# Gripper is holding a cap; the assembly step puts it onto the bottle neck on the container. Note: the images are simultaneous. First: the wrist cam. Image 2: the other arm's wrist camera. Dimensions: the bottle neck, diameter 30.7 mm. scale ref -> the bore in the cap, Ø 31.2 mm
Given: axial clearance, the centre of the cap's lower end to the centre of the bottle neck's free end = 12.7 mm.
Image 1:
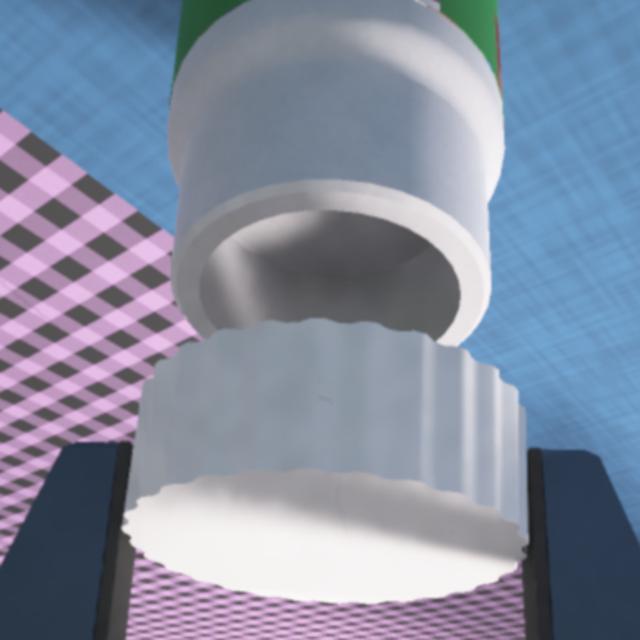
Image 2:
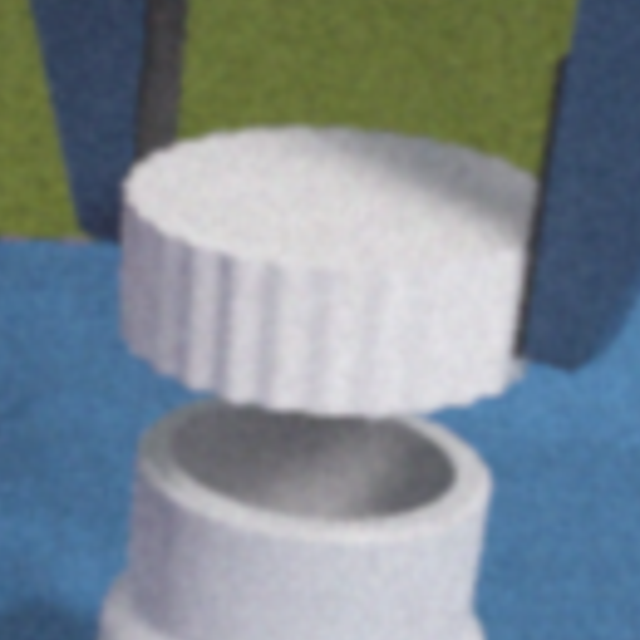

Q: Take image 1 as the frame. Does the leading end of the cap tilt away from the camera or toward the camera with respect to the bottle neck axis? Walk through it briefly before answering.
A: If it were straight, the cap would be seen about 62° from end-on
It's seen about 63° from end-on
Its back end leans 63 - 62 = 1° away from the camera, so its leading end points toward the camera
Answer: toward
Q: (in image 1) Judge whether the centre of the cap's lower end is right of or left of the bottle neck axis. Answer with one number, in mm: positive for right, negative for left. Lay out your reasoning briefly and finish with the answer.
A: Leading end at (332,426), bottle neck at (330,303)
Gap along the axis ≈ 12.7 mm
Pushed straight on, it lands at (336,312)
Its miss has a component of 6.4 px right
Scale that way ≈ 10.25 px/mm
Offset = 6.4 / 10.25 = 0.6 mm
Answer: 0.6
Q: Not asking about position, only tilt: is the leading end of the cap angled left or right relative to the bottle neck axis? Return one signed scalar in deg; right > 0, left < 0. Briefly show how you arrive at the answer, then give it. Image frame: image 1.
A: Leading end at (332,426)
10 mm back along its center line: (326,527)
If it were straight, that would be at (328,526)
The difference has a component of 2.7 px left
At about 11.19 px/mm, that's 2.7 / 11.19 = 0.2 mm
Its back end leans asin(0.2 / 10) = 1° that way, so its leading end points right
Answer: 1
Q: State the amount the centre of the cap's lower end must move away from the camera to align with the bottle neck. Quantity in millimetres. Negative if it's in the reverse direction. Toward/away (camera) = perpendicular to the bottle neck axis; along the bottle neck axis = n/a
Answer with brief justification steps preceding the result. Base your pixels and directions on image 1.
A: Image 1: leading end at (332,426), bottle neck at (330,303)
Image 2: leading end at (326,329), bottle neck at (312,457)
Let g be the gap along the axis, d the offset away from image 1's camera, and s the offset to the right in image 1
s ≈ 0.6 mm
In image 1 it looks 11.1 mm out along the axis: 0.81 g + 0.59 d = 11.1
In image 2 it looks 10.9 mm out along the axis: 0.91 g - 0.36 d - 0.2 s = 10.9
Solving: g = 12.7 mm, d = 1.4 mm
Answer: -1.4
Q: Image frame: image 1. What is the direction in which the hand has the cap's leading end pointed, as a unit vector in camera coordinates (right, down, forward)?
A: [0.06, -0.95, 0.32]
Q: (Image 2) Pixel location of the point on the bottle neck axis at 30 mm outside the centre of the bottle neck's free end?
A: (353,128)
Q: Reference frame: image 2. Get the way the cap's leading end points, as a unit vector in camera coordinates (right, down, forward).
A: [0.01, 0.89, 0.46]
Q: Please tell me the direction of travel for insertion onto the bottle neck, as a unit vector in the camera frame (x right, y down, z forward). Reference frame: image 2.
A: [-0.03, 0.89, 0.45]
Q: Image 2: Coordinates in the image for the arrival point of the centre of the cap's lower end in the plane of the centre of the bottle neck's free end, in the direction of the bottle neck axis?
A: (310,464)
